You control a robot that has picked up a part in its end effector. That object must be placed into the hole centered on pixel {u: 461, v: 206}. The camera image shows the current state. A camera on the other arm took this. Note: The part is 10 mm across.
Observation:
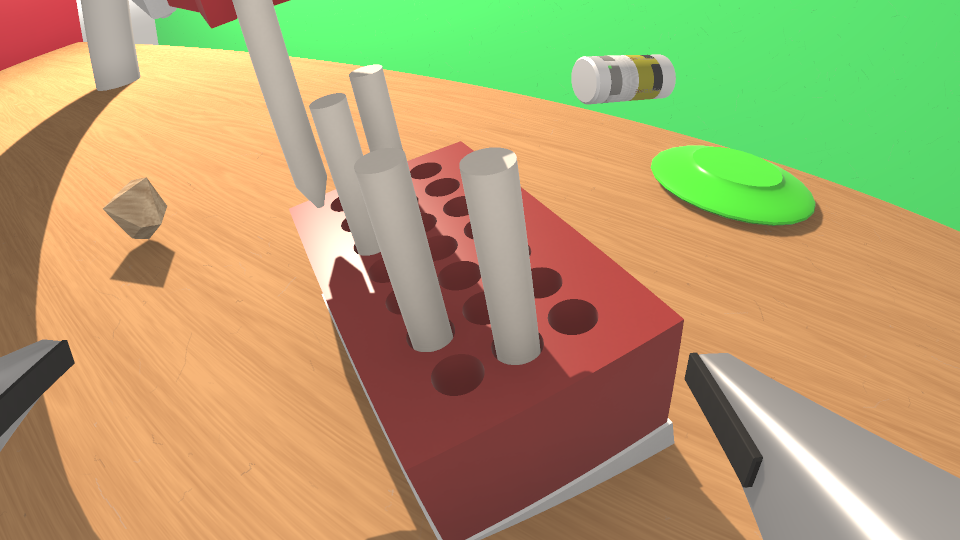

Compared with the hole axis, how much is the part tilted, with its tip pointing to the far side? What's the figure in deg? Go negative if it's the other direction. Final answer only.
0
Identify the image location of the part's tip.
[320, 205]
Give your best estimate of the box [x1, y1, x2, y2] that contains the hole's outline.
[442, 195, 480, 216]
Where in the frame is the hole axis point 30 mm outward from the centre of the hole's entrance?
[443, 119]
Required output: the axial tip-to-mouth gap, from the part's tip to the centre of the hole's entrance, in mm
11.4 mm
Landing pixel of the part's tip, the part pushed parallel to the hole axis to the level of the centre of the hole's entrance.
[331, 235]
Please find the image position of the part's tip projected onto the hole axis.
[455, 174]
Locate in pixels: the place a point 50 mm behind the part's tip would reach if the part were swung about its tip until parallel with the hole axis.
[268, 52]
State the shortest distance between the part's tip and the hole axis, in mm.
42.4 mm
